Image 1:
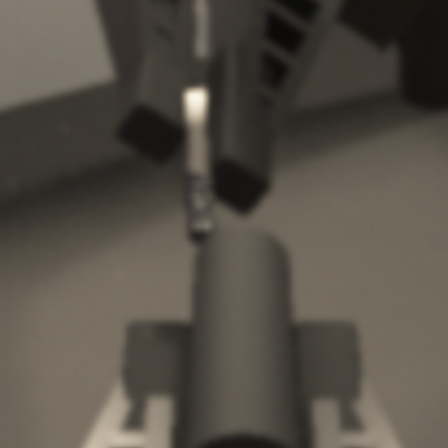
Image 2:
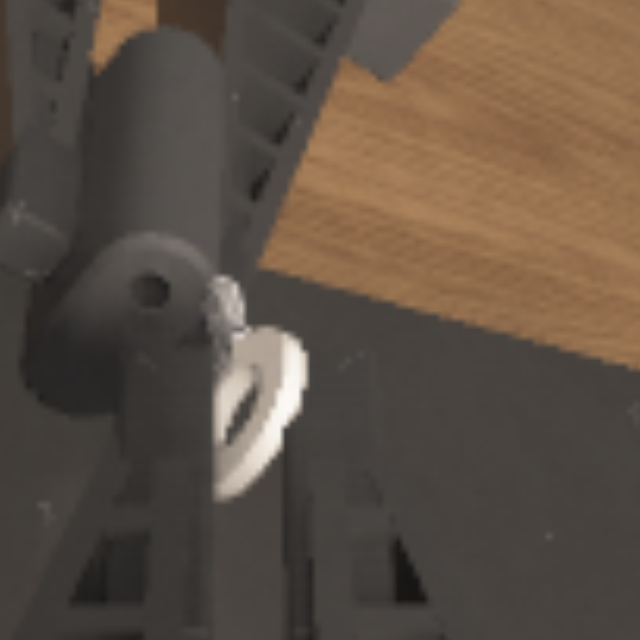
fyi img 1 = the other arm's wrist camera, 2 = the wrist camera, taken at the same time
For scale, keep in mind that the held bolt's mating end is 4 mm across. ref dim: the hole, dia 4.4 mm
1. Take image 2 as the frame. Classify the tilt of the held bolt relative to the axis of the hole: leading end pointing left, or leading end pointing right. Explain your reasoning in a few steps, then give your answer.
Leading end at (220, 294)
20 mm back along its center line: (241, 408)
If it were straight, that would be at (219, 417)
The difference has a component of 21.8 px right
At about 10.59 px/mm, that's 21.8 / 10.59 = 2.1 mm
Its tail end leans asin(2.1 / 20) = 6° that way, so its leading end points left
Final answer: Left

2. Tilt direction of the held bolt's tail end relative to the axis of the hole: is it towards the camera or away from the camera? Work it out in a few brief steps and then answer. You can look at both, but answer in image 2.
If it were straight, the held bolt would be seen about 36° from end-on
It's seen about 33° from end-on
Its tail end leans 36 - 33 = 3° towards the camera, so its leading end points away from the camera
Final answer: Towards

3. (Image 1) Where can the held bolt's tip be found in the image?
(201, 236)

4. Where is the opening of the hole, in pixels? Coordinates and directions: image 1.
(244, 263)

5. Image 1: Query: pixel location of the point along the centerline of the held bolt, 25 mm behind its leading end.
(195, 133)

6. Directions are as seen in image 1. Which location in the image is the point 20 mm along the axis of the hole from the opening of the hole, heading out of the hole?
(244, 190)

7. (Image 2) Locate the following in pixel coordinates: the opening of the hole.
(148, 292)

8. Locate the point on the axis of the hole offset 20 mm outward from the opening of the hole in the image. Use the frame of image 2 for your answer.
(141, 414)

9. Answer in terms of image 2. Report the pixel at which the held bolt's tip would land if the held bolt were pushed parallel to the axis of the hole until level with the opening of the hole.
(220, 292)

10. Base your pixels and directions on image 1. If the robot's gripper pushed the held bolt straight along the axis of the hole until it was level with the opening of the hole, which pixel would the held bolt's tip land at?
(201, 237)
